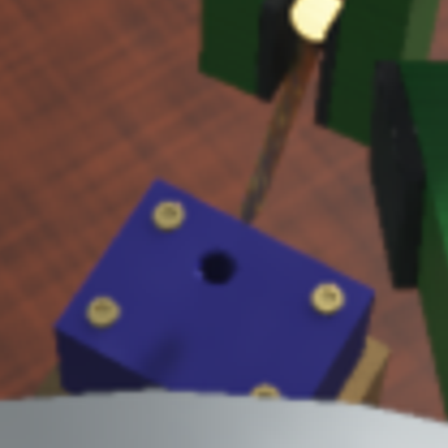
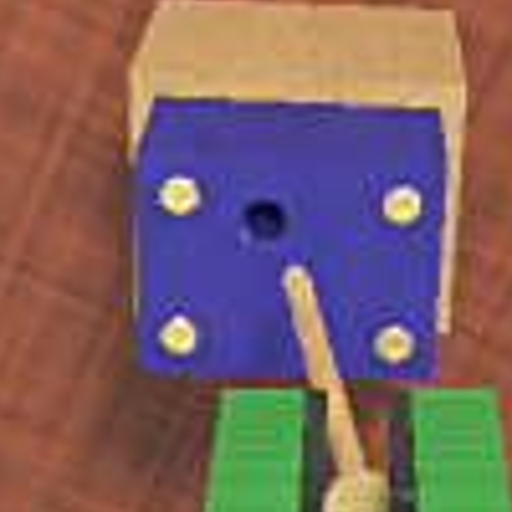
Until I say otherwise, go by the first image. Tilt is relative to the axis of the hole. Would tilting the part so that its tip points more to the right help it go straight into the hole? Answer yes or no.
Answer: yes
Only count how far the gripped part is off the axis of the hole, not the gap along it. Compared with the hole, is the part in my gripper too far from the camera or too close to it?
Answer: It's too close to the camera.
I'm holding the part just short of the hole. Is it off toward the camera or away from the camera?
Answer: It's off toward the camera.
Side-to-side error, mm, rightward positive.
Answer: 4.0 mm
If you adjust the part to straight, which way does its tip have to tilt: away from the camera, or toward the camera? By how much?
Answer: Toward the camera, 3 degrees
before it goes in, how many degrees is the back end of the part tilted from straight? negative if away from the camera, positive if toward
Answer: +3°
